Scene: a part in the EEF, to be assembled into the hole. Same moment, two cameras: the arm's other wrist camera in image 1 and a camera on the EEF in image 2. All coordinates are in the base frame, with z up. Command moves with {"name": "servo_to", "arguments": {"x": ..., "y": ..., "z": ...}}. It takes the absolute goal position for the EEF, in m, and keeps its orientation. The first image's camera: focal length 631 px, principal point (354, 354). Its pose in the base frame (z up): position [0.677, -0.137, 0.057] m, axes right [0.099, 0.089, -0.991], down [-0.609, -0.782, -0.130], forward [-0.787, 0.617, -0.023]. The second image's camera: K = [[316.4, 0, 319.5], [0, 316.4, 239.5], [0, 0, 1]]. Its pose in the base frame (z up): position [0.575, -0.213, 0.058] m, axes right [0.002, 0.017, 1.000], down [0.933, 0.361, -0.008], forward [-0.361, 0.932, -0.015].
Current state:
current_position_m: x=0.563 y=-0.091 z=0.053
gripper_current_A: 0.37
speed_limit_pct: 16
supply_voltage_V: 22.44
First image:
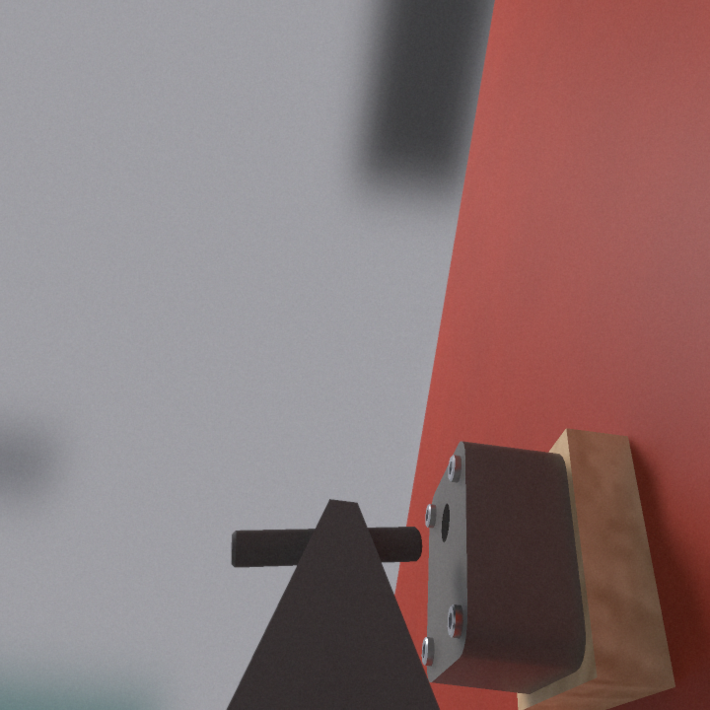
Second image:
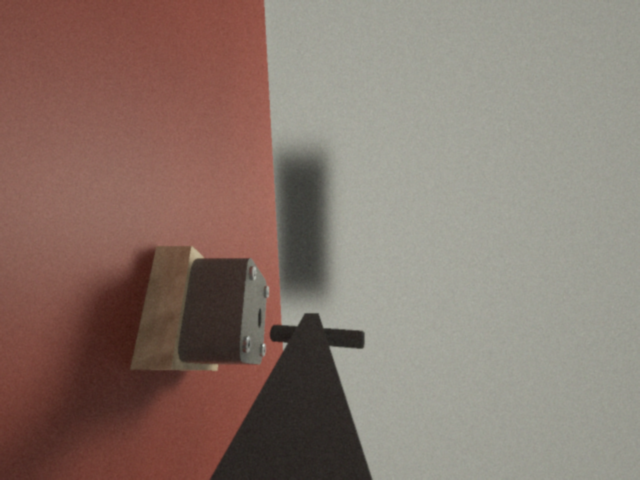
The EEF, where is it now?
x=0.563 y=-0.091 z=0.053
